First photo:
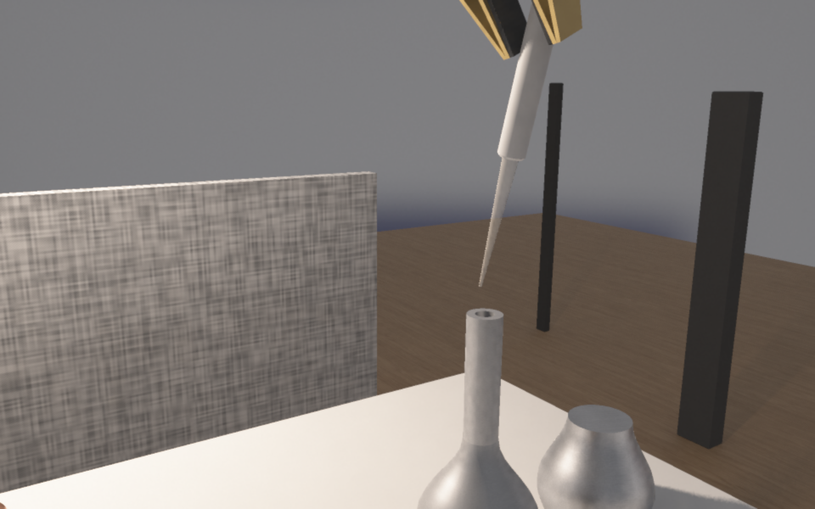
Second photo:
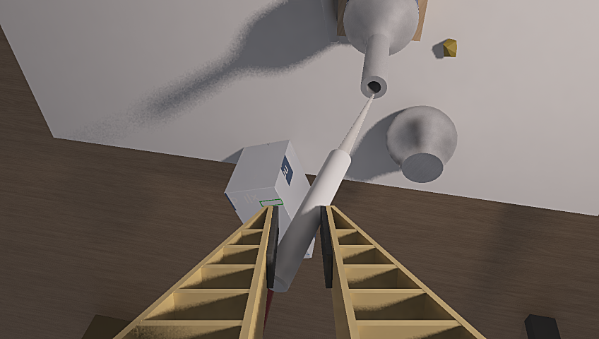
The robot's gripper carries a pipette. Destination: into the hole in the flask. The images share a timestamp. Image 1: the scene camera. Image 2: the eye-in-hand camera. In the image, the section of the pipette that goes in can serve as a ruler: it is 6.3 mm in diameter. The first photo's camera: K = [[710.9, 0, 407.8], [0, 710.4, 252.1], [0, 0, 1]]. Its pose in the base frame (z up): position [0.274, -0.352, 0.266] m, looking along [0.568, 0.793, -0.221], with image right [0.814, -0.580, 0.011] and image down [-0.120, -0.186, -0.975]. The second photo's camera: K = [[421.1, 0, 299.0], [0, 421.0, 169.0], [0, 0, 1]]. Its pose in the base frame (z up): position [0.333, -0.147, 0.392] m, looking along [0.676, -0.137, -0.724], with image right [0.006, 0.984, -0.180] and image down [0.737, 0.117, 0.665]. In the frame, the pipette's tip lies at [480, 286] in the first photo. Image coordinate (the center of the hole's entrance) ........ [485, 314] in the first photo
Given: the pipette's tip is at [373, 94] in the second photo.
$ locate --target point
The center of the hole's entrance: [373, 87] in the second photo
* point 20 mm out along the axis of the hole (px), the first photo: [486, 266]
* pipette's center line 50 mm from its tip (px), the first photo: [508, 167]
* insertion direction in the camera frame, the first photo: [-0.01, 0.98, 0.22]
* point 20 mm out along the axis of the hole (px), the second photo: [371, 106]
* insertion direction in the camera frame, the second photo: [0.18, -0.67, 0.72]
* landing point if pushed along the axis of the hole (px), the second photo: [374, 83]
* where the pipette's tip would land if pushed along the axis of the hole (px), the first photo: [479, 315]

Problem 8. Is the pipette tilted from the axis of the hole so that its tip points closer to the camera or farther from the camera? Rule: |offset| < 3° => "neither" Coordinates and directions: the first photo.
farther

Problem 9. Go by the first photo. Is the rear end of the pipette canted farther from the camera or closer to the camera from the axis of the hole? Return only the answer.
closer

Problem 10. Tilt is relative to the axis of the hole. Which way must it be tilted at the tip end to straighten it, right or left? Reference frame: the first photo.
right

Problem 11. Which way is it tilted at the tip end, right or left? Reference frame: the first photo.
left

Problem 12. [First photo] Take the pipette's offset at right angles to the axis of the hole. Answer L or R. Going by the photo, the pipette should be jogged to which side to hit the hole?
R

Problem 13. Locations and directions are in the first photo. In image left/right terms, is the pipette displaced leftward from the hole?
Yes

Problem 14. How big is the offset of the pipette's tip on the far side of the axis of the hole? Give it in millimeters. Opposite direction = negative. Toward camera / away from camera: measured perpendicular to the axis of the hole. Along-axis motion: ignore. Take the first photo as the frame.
-1.9

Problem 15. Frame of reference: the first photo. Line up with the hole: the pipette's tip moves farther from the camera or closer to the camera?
farther

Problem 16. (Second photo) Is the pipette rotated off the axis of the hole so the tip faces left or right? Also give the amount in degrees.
right, 13°

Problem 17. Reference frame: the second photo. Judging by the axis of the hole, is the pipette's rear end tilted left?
yes

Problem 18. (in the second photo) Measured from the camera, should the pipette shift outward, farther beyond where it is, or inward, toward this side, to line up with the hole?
Outward

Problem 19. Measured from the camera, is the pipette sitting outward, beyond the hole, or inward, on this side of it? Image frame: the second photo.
Inward
